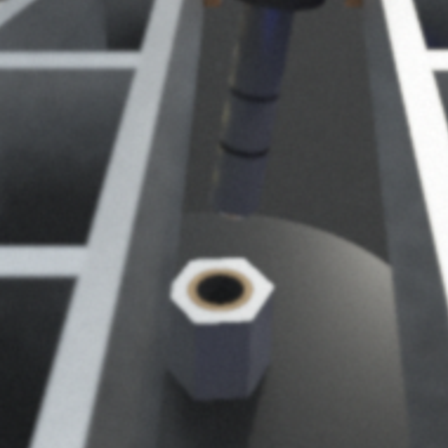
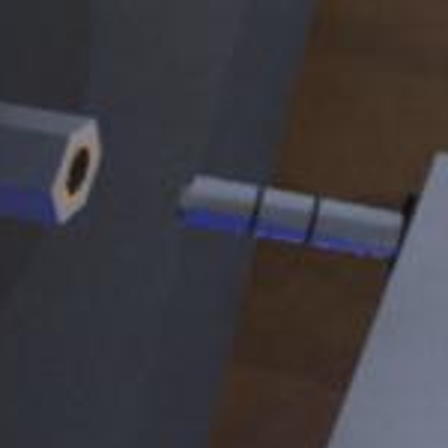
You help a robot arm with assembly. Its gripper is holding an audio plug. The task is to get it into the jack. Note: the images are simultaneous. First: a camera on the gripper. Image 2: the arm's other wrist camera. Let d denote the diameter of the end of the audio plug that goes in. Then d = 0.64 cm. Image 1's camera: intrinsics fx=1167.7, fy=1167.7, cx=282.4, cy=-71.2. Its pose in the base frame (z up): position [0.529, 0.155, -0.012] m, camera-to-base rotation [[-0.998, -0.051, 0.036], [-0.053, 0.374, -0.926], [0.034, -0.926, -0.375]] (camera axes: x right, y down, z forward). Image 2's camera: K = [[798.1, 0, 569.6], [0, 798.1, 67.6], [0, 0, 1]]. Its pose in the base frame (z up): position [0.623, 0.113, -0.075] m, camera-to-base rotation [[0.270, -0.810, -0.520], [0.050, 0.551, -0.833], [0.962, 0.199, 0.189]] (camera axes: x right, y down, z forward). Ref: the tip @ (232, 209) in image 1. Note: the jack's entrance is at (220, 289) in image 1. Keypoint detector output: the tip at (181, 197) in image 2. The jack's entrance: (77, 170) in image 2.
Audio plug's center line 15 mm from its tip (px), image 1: (251, 103)
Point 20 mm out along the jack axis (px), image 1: (222, 159)
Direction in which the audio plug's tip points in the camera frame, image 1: [-0.17, 0.94, 0.28]
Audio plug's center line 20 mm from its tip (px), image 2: (332, 224)
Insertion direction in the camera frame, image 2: [-0.96, -0.20, -0.19]
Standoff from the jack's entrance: 12.9 mm
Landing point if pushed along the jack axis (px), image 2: (77, 180)
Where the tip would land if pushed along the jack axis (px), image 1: (230, 291)

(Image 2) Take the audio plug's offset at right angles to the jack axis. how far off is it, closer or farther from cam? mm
farther, 0.8 mm

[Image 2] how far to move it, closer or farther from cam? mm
closer, 0.8 mm

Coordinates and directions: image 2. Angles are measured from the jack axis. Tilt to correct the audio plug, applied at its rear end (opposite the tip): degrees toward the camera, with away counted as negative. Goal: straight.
9.5°

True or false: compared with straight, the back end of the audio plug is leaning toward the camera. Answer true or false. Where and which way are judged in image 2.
false

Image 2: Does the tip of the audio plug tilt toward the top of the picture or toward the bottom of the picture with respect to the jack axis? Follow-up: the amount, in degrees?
Up, 1.2°

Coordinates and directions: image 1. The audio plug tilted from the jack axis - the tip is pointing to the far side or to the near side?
Near side
